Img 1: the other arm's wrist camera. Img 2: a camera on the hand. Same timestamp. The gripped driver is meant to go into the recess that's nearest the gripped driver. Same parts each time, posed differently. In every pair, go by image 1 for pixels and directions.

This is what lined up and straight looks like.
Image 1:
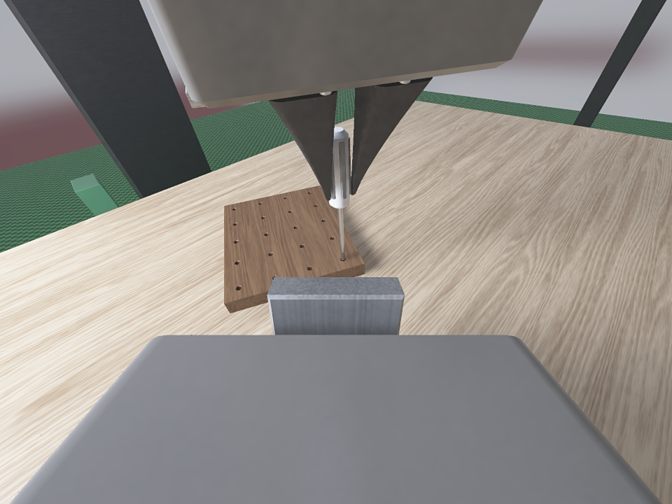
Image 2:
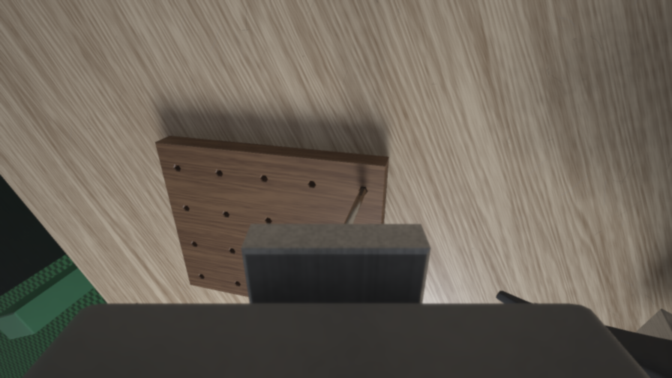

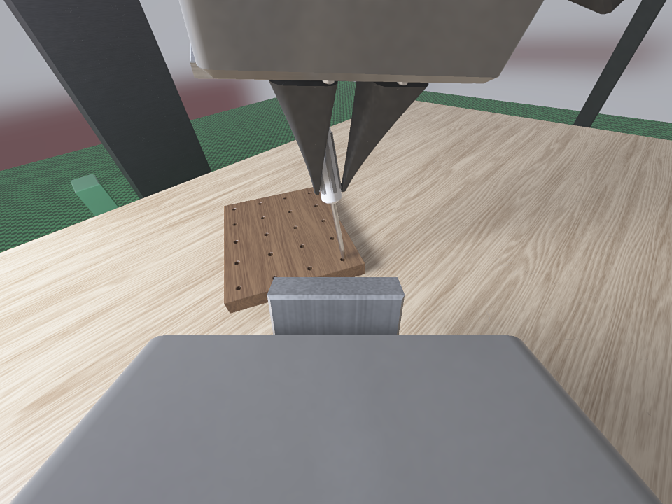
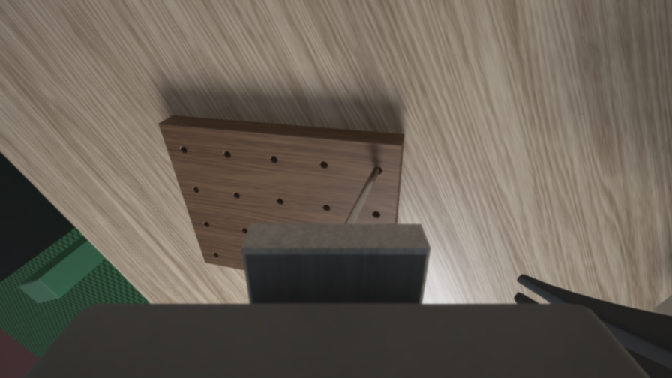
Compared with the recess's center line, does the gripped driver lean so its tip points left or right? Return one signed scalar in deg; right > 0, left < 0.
6
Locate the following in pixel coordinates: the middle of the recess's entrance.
(342, 259)
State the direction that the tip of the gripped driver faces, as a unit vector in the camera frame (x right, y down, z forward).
[0.17, 0.76, 0.62]

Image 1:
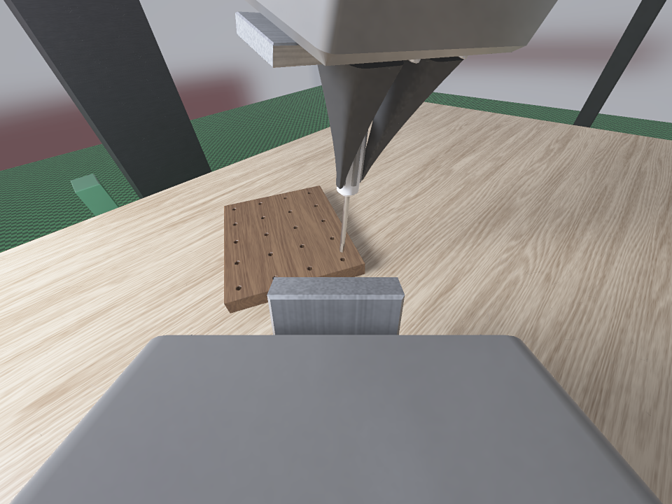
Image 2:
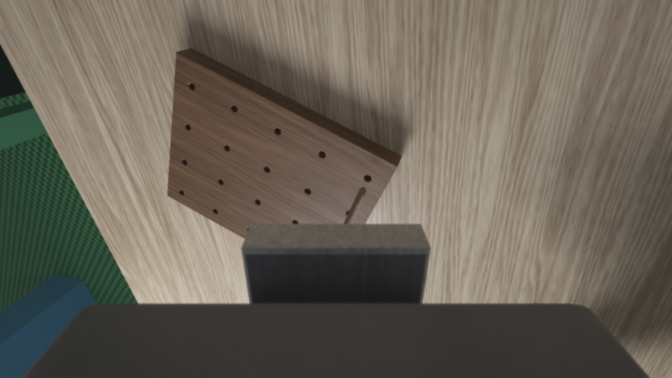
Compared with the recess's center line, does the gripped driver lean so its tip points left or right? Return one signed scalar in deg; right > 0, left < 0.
-6
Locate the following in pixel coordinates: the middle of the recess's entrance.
(342, 259)
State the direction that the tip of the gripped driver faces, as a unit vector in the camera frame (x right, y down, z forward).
[-0.05, 0.71, 0.70]

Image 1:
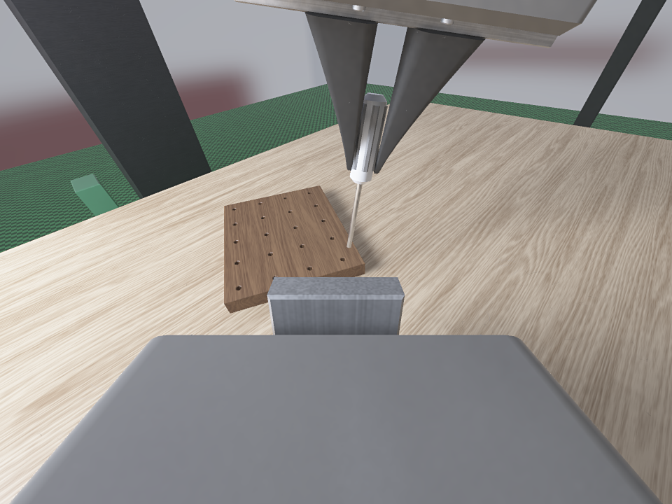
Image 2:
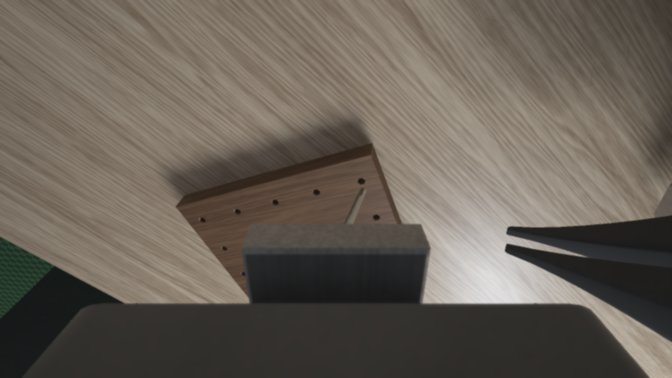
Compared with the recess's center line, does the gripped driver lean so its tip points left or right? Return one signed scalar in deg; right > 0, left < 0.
-10
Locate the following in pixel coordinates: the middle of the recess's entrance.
(342, 259)
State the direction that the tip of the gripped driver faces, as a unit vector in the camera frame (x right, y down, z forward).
[-0.11, 0.80, 0.60]

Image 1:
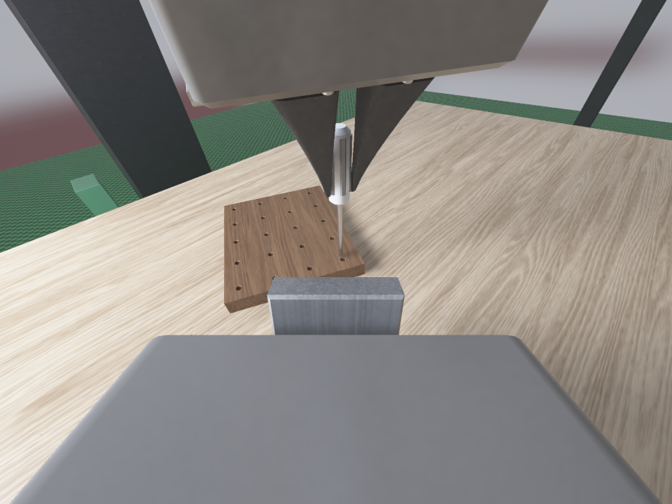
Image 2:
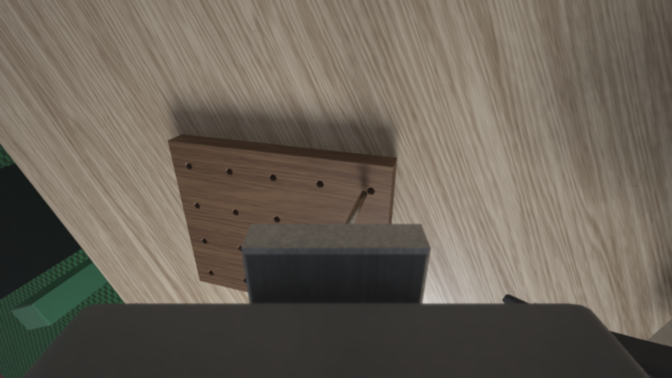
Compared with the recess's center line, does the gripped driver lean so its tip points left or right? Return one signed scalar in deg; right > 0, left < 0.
-2
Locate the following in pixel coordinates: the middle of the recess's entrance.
(342, 259)
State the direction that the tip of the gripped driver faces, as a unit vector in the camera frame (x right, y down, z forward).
[0.02, 0.71, 0.70]

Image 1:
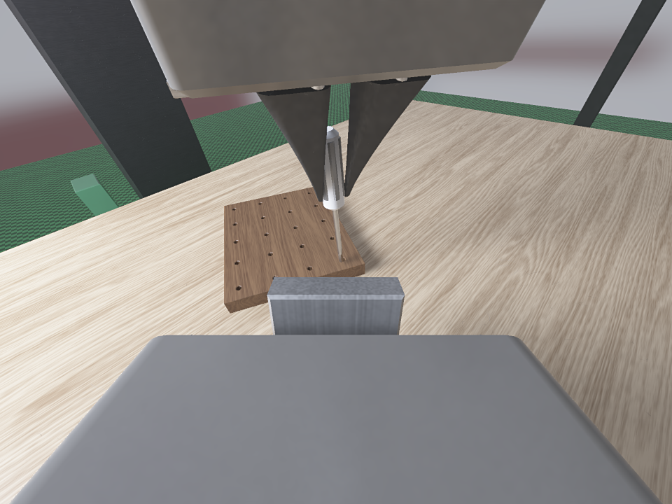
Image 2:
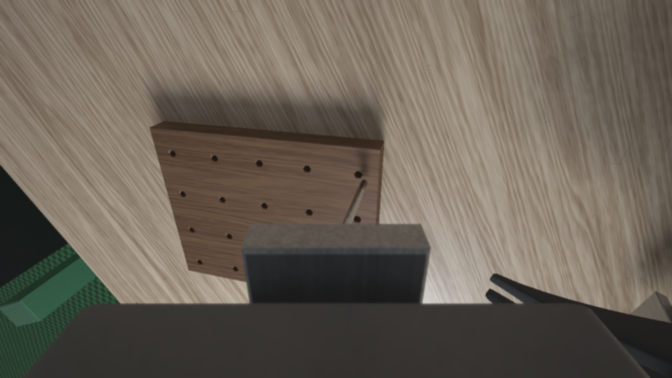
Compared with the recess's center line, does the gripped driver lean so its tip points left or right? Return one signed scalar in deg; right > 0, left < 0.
2
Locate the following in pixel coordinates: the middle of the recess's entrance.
(342, 259)
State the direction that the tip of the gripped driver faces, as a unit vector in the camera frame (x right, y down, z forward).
[0.10, 0.71, 0.69]
